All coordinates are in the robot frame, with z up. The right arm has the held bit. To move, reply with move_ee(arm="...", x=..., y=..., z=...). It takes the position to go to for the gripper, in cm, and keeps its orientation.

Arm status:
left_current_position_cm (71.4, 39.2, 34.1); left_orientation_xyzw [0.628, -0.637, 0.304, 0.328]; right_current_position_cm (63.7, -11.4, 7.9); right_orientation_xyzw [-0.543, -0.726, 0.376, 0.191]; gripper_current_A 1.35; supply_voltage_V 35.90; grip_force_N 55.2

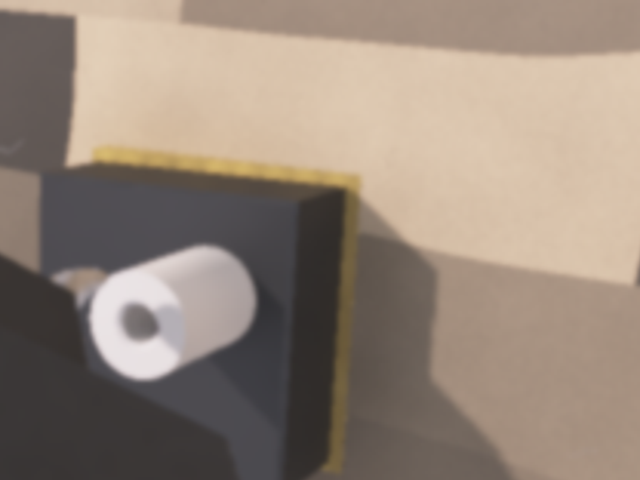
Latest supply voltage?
35.90 V

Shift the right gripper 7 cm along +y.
move_ee(arm="right", x=63.7, y=-4.4, z=7.9)
